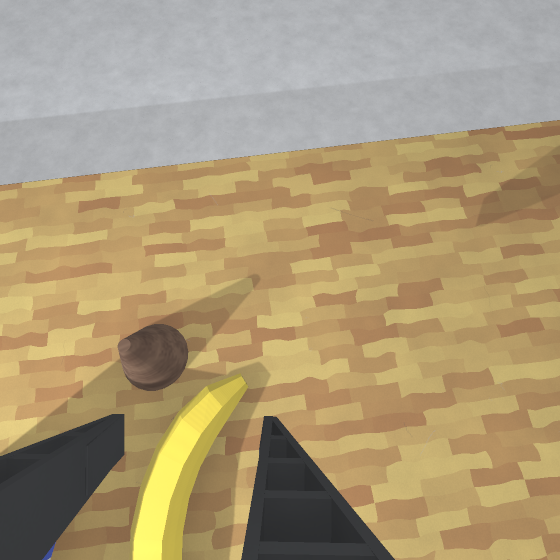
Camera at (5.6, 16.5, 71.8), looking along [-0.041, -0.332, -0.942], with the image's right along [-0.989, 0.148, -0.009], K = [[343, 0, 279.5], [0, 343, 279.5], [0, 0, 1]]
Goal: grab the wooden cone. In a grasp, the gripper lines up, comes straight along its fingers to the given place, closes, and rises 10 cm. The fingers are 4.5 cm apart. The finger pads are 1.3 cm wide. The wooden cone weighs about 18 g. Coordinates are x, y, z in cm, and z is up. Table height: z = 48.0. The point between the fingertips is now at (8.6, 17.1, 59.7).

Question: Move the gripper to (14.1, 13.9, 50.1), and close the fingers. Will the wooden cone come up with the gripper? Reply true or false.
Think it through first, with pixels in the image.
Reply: Open fingertips: (102, 378) and (176, 379)
Their height above the table: 2.1 cm
Way in: clear.
The fingers overlap it by 0.5 cm from their tips.
They meet a corner or a slope.
That's too steep for friction to hold.
Answer: false

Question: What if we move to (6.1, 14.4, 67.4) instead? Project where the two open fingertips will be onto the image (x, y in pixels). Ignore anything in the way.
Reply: (73, 250) and (388, 253)

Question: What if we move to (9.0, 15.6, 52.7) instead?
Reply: (175, 393) and (260, 394)

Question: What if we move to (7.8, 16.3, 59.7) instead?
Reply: (150, 403) and (285, 405)

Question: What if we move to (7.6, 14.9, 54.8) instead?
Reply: (190, 371) and (283, 373)
